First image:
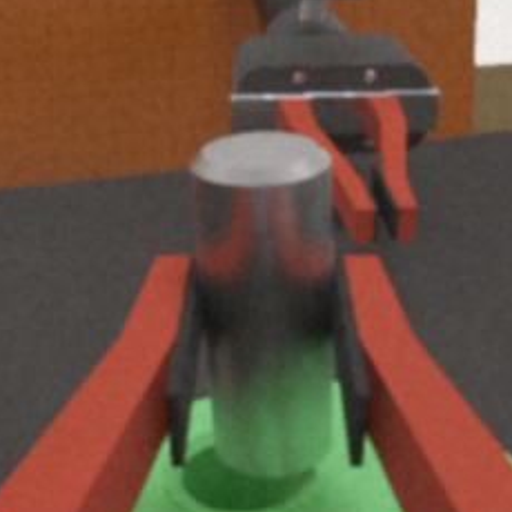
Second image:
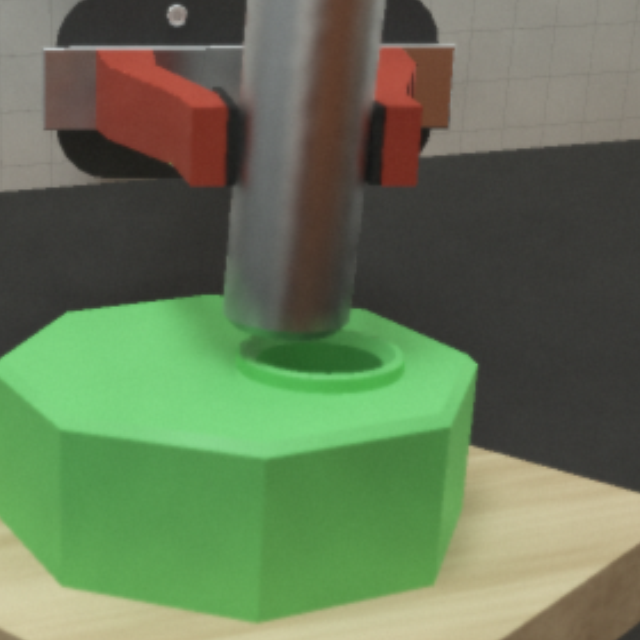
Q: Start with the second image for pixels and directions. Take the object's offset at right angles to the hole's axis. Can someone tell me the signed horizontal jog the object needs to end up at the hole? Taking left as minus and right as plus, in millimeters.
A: +6.5 mm
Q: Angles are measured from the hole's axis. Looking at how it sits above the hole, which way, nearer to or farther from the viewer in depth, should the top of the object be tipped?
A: Toward the viewer
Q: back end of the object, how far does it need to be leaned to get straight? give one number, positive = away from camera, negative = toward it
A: -2°
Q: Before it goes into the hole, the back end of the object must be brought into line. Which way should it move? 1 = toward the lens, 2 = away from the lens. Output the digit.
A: 1
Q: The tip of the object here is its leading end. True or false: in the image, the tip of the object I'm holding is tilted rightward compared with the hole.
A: False
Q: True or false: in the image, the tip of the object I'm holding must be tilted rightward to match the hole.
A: True
